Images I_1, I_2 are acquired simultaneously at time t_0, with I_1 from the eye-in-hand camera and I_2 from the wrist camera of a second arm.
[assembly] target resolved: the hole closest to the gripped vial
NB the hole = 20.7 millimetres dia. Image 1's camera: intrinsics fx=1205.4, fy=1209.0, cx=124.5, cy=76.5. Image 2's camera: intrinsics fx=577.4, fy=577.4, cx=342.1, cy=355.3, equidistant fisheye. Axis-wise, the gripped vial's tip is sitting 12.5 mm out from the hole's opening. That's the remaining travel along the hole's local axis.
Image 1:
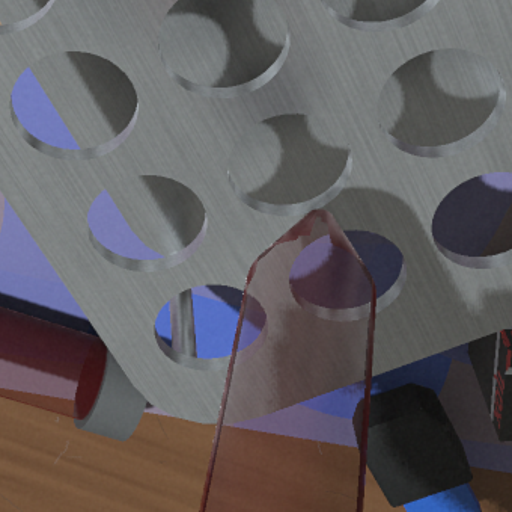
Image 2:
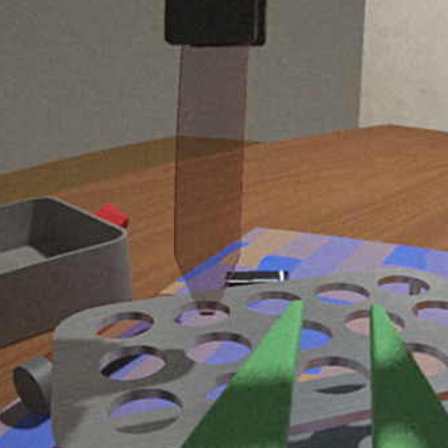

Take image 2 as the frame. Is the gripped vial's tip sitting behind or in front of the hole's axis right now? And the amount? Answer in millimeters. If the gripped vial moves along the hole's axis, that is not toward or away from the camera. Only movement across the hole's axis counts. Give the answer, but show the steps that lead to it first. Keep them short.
Image 2: tip at x=207, y=313, hole at x=218, y=347
Image 1: tip at x=320, y=221, hole at x=289, y=166
Let g be the gap along the axis, d the offset away from image 2's camera, and s the offset to the right in image 2
s ≈ -2.6 mm
In image 2 it looks 9.7 mm out along the axis: 0.88 g + 0.47 d = 9.7
In image 1 it looks 2.8 mm across the axis (right is positive): -1.0 d - 0.02 s = 2.8
Solving: g = 12.5 mm, d = -2.7 mm
Answer: in front, 2.7 mm
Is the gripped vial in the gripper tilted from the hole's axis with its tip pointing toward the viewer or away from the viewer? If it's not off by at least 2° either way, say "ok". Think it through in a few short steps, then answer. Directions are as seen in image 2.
If it were straight, the gripped vial would be seen about 65° from end-on
It's seen about 78° from end-on
Its rear end leans 78 - 65 = 13° away from the viewer, so its tip points toward the viewer
Answer: toward
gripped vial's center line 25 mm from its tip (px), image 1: x=305, y=328
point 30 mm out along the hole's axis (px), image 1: x=316, y=285
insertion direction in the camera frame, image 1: [-0.01, -0.51, 0.86]
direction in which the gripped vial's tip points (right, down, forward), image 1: [0.22, -0.50, 0.84]
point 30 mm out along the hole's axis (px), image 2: x=213, y=252
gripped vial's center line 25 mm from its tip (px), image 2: x=207, y=226
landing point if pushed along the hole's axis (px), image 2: x=209, y=352
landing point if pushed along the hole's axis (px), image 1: x=308, y=175
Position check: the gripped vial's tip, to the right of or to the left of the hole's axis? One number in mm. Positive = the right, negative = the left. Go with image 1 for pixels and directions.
2.8
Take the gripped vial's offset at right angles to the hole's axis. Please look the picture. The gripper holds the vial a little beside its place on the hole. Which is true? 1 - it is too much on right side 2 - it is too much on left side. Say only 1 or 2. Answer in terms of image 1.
1
